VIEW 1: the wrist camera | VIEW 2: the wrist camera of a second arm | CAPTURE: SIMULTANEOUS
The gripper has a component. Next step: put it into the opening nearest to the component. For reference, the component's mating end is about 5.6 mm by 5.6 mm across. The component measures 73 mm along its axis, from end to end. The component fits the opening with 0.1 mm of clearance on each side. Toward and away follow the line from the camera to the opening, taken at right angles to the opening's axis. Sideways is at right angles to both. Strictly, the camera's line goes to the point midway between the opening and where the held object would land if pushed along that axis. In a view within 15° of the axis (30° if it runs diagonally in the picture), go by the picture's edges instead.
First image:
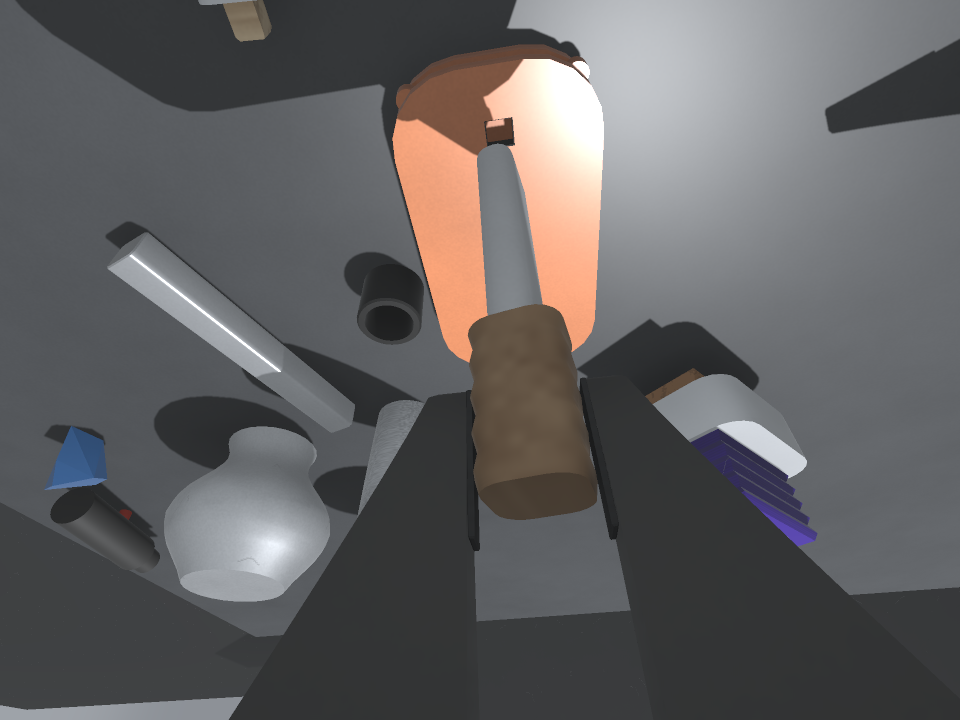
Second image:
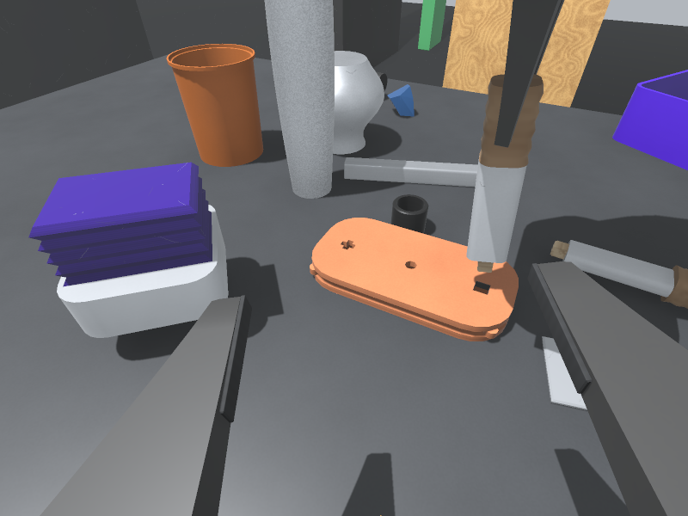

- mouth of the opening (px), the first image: (499, 133)
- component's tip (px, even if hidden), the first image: (499, 161)
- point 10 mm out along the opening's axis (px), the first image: (502, 154)
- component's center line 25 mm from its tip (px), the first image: (509, 239)
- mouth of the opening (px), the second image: (481, 287)
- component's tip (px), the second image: (484, 268)
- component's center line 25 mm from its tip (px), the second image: (493, 217)
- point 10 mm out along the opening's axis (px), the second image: (487, 270)
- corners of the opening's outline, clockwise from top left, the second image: (476, 281), (490, 285), (487, 294), (473, 289)
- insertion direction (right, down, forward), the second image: [0.00, 0.74, 0.67]
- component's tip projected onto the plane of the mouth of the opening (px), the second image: (478, 285)
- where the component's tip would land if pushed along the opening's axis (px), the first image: (497, 140)
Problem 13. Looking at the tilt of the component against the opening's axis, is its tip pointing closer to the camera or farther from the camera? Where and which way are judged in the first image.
closer
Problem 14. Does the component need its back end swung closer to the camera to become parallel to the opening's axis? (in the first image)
yes
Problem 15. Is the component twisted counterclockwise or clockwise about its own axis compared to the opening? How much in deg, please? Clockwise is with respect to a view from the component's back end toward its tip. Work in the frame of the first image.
12° counterclockwise
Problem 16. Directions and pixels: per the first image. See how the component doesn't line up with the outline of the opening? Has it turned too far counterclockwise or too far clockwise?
counterclockwise
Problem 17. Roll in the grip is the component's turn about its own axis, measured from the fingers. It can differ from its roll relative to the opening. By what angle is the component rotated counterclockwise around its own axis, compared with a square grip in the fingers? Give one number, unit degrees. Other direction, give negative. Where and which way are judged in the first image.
+12
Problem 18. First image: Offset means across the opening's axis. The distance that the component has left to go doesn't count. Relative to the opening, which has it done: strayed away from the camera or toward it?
away
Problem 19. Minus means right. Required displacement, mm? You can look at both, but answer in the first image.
-0.8 mm
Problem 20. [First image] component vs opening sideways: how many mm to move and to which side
0.8 mm, right
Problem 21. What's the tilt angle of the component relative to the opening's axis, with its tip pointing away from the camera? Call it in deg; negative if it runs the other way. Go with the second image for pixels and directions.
0
